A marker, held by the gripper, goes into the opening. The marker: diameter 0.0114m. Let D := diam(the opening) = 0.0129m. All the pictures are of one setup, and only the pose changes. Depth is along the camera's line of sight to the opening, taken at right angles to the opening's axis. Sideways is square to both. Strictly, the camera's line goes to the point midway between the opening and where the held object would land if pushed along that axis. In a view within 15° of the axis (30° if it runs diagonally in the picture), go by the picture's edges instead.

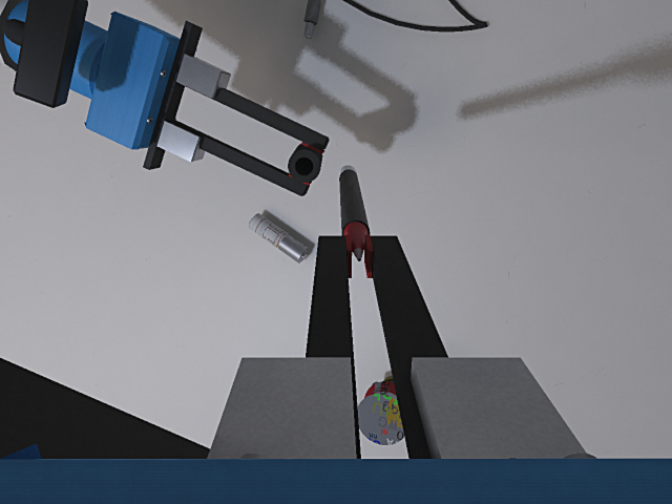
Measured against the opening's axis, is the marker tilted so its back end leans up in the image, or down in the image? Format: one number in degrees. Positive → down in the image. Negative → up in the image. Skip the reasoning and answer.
+2

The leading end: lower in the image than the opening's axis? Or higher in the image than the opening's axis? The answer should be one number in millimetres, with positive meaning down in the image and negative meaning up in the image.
0

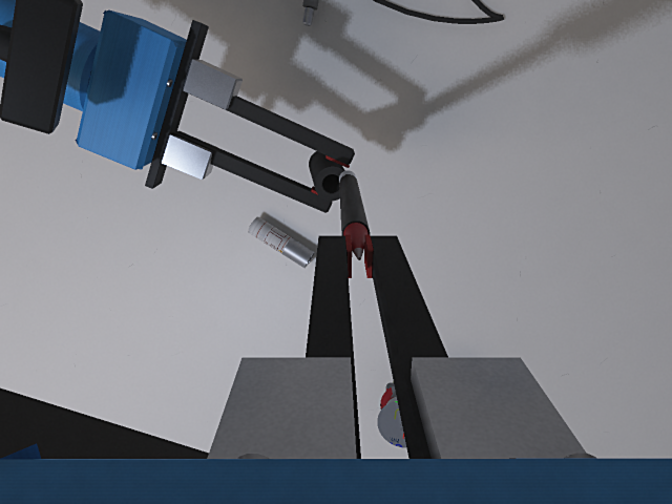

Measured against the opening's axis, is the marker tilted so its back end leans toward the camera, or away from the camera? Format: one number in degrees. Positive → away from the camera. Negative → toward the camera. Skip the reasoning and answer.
-8

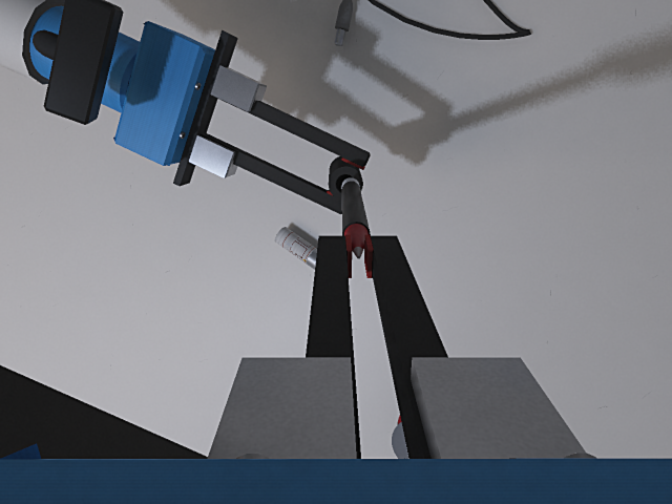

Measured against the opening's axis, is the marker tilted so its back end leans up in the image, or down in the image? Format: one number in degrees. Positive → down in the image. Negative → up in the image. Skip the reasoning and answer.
-2

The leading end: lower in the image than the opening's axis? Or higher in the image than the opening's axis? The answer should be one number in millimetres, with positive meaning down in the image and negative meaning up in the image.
0
